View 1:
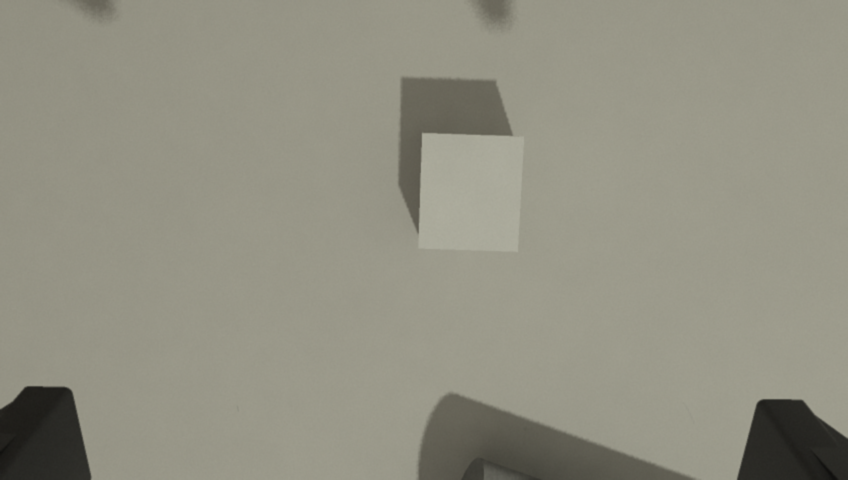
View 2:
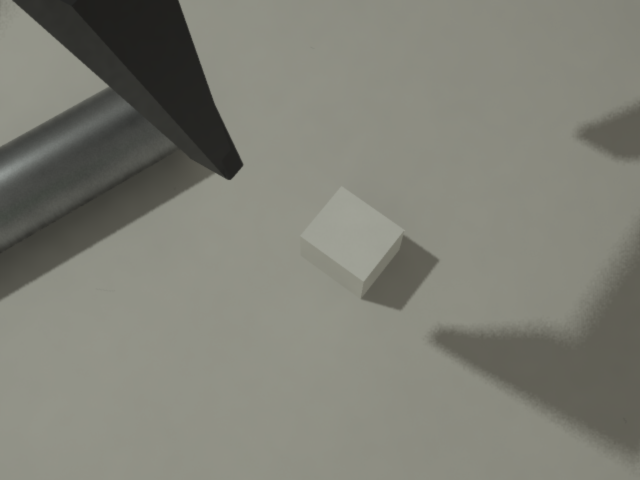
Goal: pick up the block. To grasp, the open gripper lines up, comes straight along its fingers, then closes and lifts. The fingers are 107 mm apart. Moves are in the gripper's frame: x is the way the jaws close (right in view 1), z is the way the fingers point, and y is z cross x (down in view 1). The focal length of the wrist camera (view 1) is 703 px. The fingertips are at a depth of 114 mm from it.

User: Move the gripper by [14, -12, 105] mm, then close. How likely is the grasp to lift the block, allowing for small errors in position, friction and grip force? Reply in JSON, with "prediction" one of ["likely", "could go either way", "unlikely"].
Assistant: {"prediction": "unlikely"}

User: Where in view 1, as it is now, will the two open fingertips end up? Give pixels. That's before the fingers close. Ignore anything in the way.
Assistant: [283, 164] and [650, 171]

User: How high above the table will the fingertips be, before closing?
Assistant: 31 mm

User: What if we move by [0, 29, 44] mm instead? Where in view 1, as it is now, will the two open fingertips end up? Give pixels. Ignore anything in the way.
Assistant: [188, 407] and [641, 415]

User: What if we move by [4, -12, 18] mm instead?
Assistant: [140, 316] and [739, 327]

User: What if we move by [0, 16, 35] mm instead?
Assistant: [167, 387] and [662, 395]

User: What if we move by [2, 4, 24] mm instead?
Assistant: [152, 367] and [698, 377]

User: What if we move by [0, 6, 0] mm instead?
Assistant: [90, 462] and [736, 473]

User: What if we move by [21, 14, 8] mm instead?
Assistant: [235, 468] and [824, 477]
